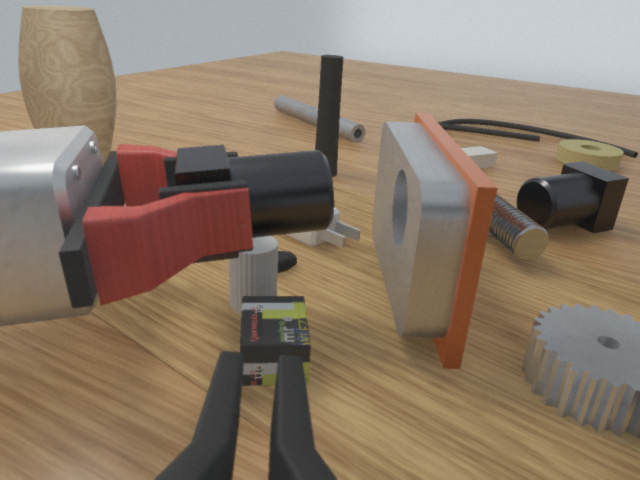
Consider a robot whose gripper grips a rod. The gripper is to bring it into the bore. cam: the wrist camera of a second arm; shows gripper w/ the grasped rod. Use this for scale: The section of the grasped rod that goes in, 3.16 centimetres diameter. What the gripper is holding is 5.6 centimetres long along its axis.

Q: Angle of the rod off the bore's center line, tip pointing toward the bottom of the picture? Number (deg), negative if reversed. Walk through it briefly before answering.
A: Tip at [326, 189]
30 mm back along its center line: [250, 197]
If it were straight, that would be at [249, 186]
The difference has a component of 10.8 px toward the bottom of the picture
At about 2.58 px/mm, that's 10.8 / 2.58 = 4.2 mm
Its tail end leans asin(4.2 / 30) = 8° that way, so its tip points toward the top of the picture
So: -8
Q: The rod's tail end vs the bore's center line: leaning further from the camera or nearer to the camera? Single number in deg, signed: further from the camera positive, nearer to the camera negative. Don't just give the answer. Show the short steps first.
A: If it were straight, the rod would be seen about 87° from end-on
It's seen about 78° from end-on
Its tail end leans 87 - 78 = 9° nearer to the camera, so its tip points further from the camera
So: -9
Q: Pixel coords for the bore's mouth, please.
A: [399, 208]
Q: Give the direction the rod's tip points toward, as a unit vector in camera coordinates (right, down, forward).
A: [0.98, -0.11, 0.18]
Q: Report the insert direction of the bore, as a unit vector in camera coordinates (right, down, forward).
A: [1.00, 0.04, 0.05]
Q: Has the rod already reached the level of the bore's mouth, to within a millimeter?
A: no
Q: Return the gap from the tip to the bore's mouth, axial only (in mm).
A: 30.4
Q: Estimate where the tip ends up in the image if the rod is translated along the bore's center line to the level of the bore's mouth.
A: [402, 192]
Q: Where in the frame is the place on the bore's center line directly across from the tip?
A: [324, 205]
